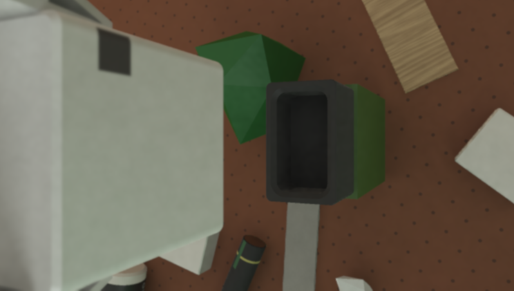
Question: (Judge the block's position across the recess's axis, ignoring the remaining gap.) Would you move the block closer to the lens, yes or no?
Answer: No
